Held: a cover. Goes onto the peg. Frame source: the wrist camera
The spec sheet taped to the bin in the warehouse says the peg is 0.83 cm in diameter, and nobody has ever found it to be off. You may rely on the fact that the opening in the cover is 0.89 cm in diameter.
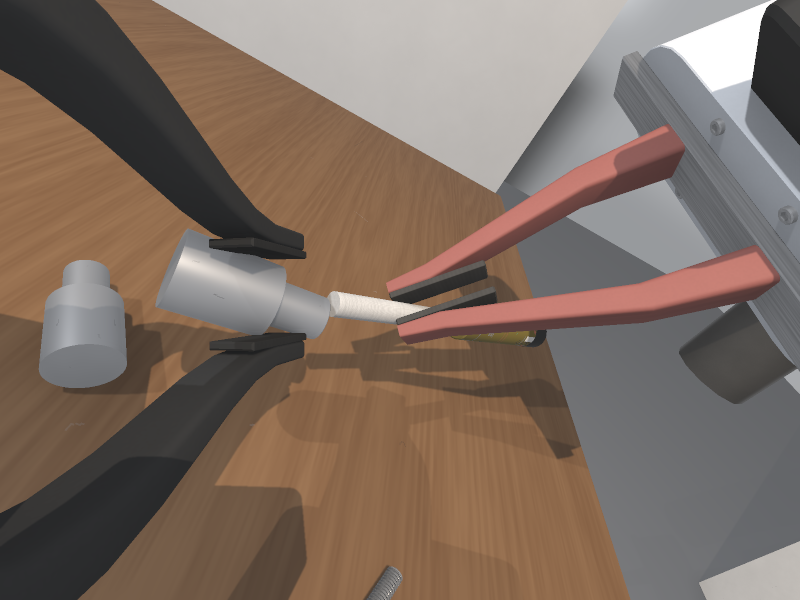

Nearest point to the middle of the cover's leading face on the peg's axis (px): (323, 302)
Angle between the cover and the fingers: 46 degrees
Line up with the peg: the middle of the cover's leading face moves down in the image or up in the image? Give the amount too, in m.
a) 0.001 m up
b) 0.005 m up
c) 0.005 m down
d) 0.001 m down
b
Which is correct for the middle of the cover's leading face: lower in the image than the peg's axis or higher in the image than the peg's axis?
Lower
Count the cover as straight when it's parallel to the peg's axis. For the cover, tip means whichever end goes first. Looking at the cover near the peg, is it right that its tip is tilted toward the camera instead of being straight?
Yes
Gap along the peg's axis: 0.004 m
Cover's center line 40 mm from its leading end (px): (184, 271)
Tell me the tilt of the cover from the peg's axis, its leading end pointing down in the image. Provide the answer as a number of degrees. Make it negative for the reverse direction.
12
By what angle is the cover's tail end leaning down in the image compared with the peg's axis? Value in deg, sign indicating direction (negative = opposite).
-12
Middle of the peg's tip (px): (332, 303)
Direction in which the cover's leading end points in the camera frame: [0.77, 0.33, 0.54]
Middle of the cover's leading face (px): (319, 318)
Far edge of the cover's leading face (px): (310, 317)
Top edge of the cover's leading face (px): (326, 297)
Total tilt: 14 degrees
